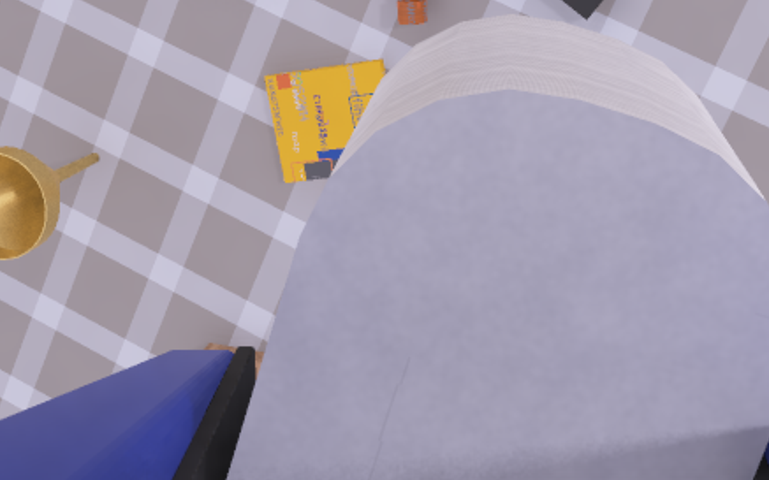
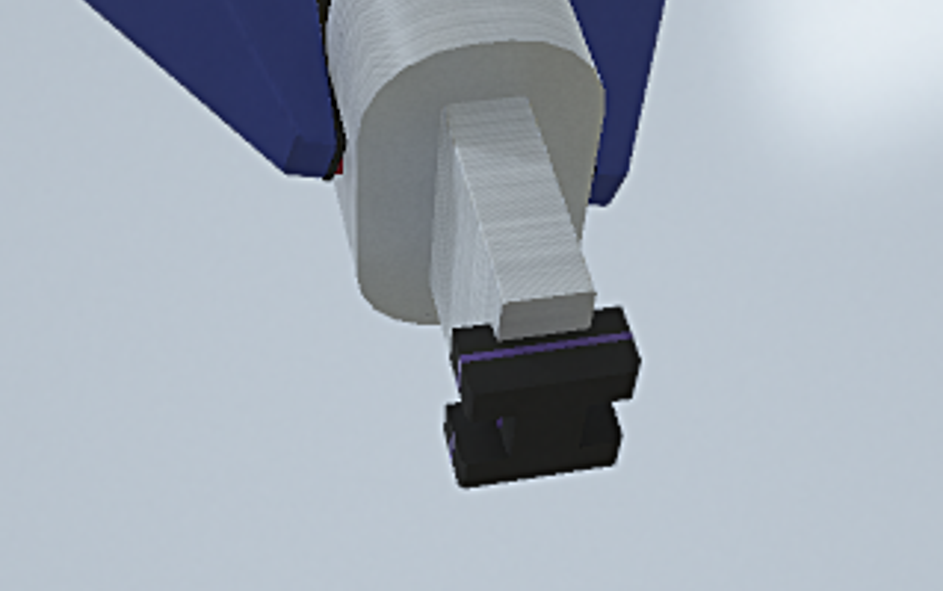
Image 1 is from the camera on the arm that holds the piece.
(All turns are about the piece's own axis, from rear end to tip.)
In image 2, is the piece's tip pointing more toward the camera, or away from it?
toward
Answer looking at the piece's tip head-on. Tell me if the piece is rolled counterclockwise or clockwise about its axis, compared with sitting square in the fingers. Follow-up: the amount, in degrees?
18° counterclockwise
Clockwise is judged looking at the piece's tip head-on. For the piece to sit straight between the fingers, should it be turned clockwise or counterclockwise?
clockwise
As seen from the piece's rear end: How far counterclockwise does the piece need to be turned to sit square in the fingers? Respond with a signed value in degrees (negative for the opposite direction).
18
